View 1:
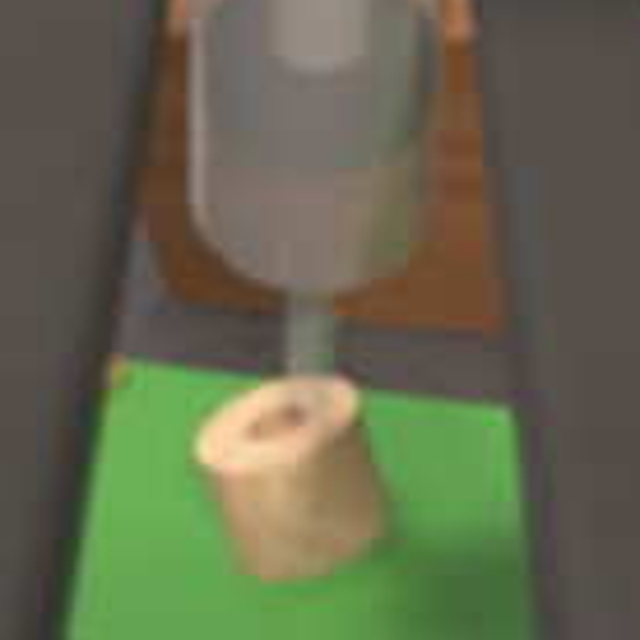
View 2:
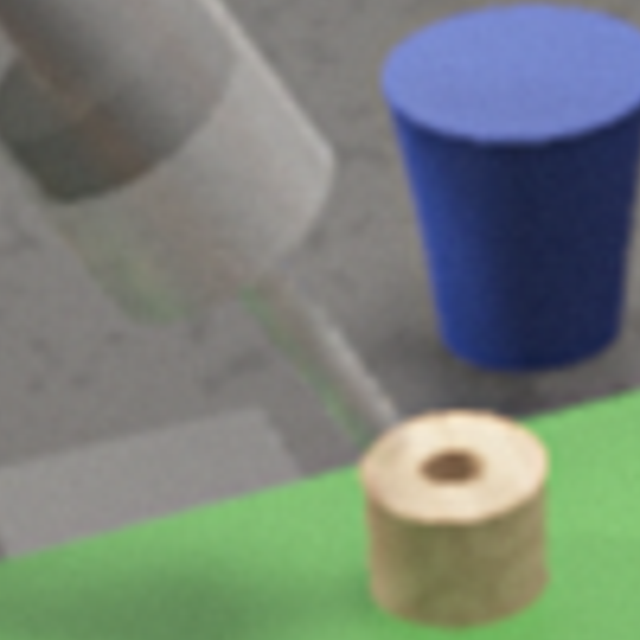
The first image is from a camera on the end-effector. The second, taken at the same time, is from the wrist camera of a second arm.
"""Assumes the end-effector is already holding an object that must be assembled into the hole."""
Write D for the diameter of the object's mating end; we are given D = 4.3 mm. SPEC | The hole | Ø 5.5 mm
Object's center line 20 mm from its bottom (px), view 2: [244, 258]
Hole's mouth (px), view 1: [276, 422]
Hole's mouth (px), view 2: [453, 467]
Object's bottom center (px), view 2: [393, 450]
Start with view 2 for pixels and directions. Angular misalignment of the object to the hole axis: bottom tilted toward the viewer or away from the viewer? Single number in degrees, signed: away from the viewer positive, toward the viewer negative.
3
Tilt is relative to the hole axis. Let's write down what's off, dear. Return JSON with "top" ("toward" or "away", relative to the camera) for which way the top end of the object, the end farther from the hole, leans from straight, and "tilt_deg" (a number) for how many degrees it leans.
{"top": "toward", "tilt_deg": 3}
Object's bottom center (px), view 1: [309, 396]
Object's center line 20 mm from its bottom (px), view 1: [314, 224]
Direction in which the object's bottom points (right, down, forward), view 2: [0.54, 0.62, 0.57]
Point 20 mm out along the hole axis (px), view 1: [203, 206]
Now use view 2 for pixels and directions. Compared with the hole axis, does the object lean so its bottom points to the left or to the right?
Right
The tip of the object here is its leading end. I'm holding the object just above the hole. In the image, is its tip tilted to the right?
Yes
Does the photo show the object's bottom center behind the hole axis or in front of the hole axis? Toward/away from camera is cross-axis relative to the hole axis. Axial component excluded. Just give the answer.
In front
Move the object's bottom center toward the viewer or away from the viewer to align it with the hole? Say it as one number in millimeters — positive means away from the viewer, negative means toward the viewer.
1.6
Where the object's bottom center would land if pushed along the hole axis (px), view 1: [319, 428]
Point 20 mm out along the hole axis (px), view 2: [439, 233]
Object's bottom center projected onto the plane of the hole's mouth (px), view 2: [395, 482]
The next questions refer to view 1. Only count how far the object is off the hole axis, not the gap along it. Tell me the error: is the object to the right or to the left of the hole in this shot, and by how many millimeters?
To the right, 3.2 millimeters
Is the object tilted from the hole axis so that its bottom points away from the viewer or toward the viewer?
Away
